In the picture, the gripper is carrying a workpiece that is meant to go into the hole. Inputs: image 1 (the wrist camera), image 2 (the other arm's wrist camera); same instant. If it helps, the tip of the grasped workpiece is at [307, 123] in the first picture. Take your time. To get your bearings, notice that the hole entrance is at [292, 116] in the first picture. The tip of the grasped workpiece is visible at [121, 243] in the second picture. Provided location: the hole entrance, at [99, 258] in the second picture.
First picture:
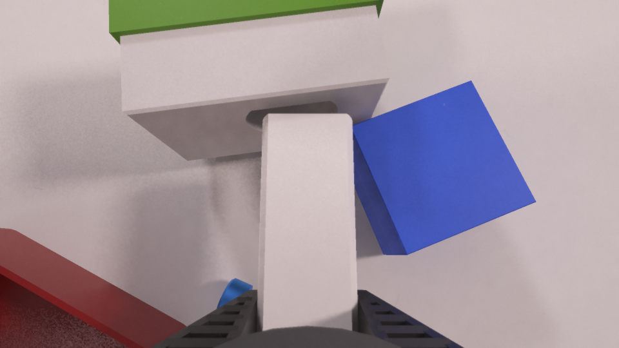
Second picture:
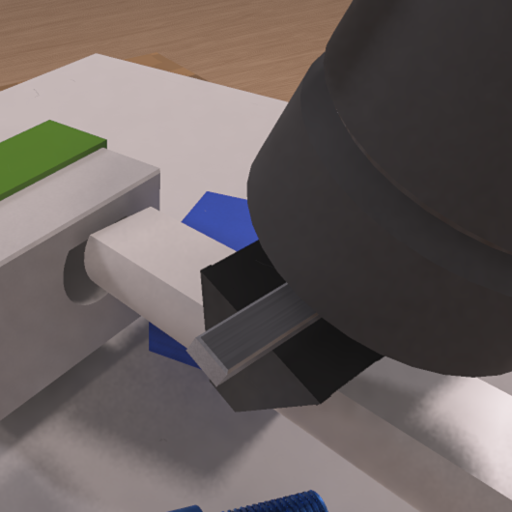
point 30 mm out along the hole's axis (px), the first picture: [302, 194]
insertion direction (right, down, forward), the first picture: [-0.13, -0.97, 0.21]
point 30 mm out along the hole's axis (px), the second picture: [170, 294]
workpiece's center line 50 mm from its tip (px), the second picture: [239, 315]
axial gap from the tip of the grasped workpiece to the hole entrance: 5.6 mm
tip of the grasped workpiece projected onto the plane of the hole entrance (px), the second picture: [109, 237]
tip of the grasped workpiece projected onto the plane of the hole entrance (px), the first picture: [305, 109]
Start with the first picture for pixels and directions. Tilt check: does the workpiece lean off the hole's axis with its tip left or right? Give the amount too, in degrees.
right, 7 deg
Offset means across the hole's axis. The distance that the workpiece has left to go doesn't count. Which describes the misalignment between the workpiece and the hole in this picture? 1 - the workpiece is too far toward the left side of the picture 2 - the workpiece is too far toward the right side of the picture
2
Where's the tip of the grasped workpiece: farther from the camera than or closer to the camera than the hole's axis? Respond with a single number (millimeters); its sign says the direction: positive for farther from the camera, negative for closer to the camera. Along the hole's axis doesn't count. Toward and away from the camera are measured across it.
-5.9
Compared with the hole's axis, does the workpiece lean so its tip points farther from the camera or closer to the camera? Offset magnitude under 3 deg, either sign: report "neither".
neither
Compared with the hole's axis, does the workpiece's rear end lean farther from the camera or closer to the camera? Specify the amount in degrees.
closer, 1 deg
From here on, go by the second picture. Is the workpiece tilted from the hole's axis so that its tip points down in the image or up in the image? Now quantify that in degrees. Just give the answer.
up, 5 deg
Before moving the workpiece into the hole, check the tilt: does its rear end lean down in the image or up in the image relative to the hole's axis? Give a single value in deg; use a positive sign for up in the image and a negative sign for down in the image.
-5
